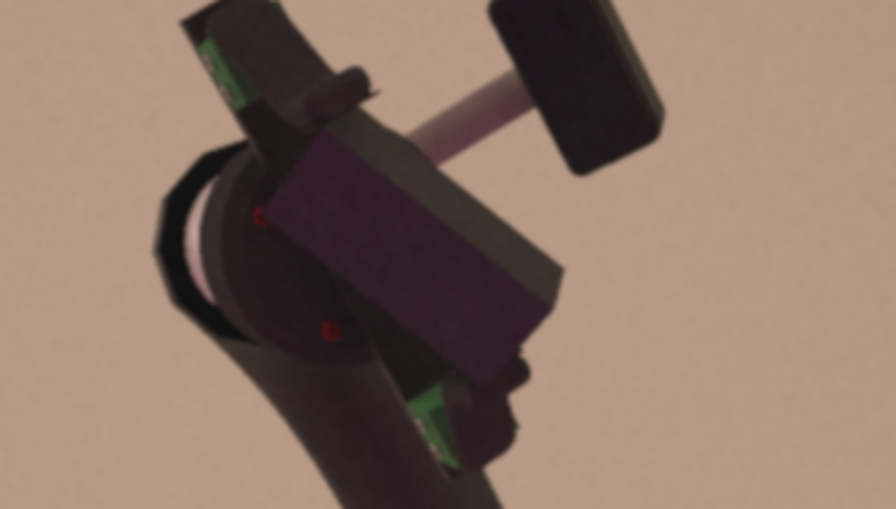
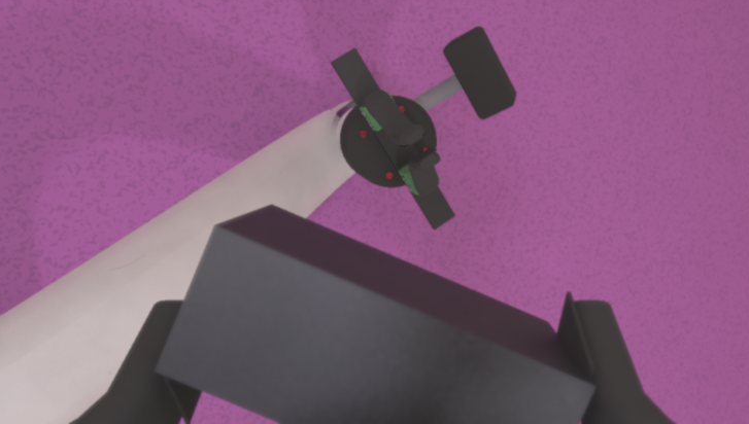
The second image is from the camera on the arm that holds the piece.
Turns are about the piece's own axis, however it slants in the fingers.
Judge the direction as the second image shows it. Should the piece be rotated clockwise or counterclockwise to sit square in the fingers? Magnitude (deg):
counterclockwise, 23°
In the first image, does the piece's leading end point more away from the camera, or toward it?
toward
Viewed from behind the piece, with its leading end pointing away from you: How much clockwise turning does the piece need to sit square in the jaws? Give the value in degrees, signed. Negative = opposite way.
-23
